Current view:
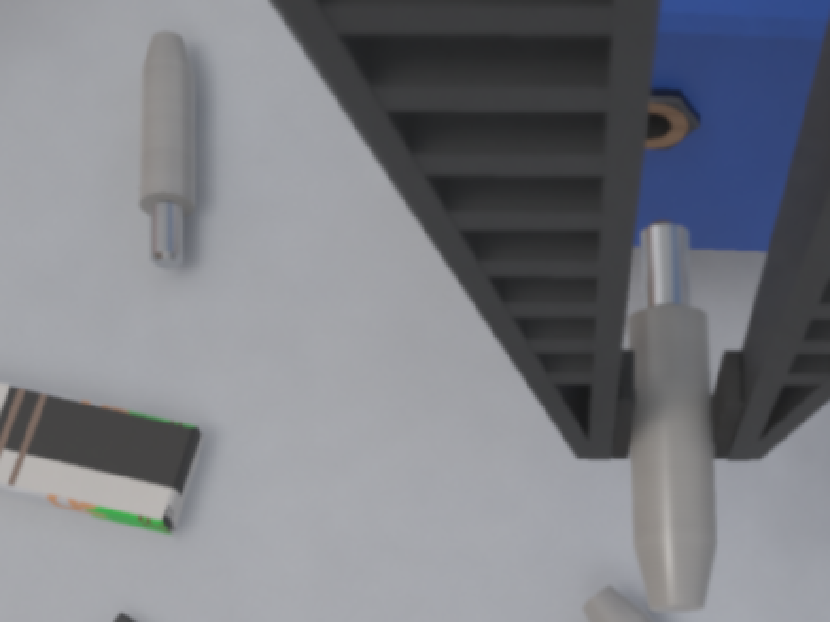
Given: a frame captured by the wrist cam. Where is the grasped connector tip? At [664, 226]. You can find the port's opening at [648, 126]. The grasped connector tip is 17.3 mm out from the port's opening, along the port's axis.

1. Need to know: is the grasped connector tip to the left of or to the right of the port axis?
right
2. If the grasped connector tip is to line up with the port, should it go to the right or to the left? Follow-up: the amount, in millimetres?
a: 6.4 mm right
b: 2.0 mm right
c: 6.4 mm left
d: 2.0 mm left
d
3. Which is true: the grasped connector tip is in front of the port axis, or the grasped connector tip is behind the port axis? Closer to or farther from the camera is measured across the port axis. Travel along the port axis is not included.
in front
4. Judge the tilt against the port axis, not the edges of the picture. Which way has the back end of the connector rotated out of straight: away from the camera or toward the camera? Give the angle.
Away from the camera, 7°
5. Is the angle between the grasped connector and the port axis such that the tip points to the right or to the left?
left
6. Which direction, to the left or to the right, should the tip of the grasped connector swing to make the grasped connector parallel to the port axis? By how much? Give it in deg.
right, 3°
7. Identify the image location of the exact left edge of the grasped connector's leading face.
[647, 227]
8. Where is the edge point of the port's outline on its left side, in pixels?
[624, 126]
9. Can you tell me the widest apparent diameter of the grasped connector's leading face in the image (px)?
34 px
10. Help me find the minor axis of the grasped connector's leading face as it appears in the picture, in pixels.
13 px
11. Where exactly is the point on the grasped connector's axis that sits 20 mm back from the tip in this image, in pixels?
[670, 396]
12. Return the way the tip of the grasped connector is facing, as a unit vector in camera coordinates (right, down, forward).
[-0.02, -0.99, 0.17]
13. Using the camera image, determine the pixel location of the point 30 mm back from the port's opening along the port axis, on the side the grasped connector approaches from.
[644, 352]
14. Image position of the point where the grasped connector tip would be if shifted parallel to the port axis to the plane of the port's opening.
[666, 94]
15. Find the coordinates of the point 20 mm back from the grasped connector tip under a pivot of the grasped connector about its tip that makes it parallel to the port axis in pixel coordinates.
[662, 389]
